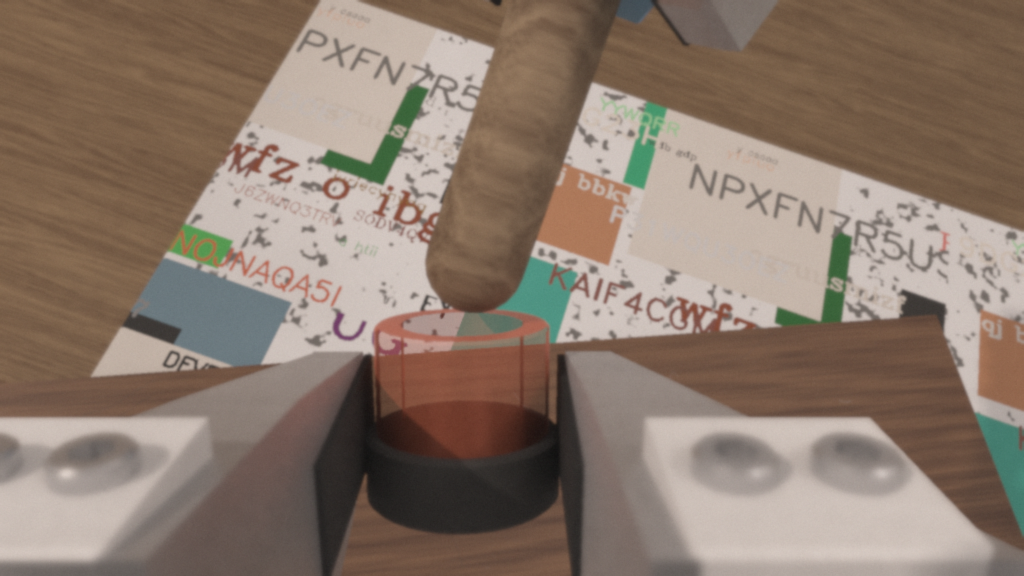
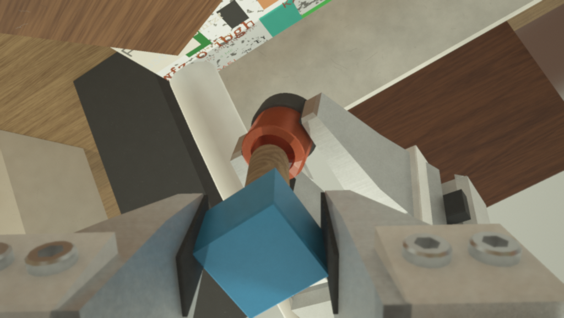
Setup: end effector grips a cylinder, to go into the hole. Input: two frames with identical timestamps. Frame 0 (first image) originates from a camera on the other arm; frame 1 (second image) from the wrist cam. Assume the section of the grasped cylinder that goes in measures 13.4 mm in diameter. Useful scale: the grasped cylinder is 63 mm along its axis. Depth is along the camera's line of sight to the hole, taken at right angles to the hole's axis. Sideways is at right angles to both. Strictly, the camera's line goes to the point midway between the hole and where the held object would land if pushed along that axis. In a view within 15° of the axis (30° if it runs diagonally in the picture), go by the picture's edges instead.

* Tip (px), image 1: [459, 309]
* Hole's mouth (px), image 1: [462, 323]
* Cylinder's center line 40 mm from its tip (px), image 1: [559, 18]
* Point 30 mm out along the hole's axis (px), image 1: [460, 94]
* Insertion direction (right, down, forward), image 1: [0.00, 0.99, 0.15]
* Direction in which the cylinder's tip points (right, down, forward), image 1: [-0.33, 0.94, 0.12]
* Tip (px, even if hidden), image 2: [269, 157]
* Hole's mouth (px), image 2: [272, 154]
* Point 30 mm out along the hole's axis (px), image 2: [244, 207]
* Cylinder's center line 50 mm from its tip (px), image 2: [263, 232]
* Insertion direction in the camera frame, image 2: [0.27, -0.54, 0.80]
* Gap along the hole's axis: 1.9 mm
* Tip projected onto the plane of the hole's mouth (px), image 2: [271, 154]
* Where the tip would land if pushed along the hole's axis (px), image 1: [459, 322]
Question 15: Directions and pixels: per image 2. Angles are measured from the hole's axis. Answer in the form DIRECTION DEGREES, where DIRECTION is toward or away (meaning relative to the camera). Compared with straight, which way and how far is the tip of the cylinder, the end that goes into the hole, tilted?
away 17
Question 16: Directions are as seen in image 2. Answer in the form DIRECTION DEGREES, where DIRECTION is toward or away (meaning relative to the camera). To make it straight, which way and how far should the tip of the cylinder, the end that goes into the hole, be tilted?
toward 17
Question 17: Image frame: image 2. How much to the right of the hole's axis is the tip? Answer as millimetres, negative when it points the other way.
-0.5
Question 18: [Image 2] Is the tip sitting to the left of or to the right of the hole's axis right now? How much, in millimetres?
Left, 0.5 mm
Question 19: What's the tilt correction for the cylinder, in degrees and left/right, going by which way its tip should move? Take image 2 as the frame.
9° right
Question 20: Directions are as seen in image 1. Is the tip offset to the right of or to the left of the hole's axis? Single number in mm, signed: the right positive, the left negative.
-0.4
